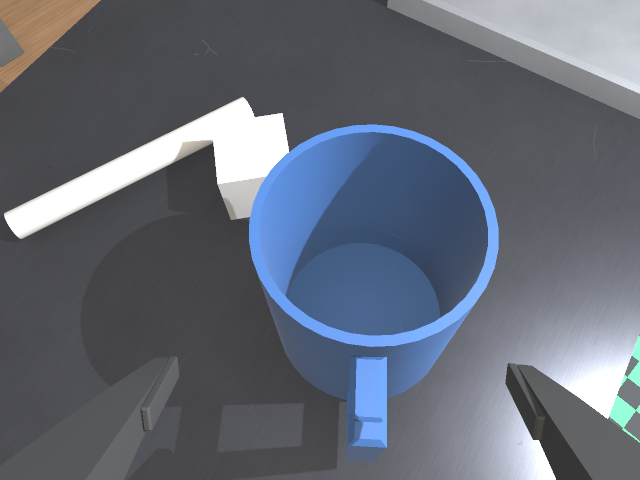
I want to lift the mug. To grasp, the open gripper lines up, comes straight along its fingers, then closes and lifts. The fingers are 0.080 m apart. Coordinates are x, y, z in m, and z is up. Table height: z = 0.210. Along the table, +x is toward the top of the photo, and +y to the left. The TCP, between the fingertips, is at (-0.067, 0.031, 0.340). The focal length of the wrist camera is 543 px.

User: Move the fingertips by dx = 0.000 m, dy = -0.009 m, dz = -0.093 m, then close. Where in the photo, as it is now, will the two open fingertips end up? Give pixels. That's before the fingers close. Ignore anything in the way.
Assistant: (262, 419) and (464, 424)

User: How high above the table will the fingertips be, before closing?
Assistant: 0.037 m

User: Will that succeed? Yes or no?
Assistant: Yes

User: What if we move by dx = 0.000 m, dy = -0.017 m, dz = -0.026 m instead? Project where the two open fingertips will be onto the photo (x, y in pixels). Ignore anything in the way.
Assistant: (260, 386) and (540, 392)

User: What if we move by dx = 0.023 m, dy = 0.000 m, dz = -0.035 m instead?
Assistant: (215, 319) and (464, 323)

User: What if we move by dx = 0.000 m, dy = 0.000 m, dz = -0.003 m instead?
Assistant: (182, 369) and (502, 375)

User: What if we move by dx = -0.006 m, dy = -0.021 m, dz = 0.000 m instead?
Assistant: (261, 391) and (598, 398)

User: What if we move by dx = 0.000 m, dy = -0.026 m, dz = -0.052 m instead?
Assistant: (296, 401) and (540, 406)

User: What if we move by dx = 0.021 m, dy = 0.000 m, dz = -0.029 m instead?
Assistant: (211, 320) and (469, 324)

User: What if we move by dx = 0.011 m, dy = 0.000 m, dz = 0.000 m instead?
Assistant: (182, 324) and (498, 330)
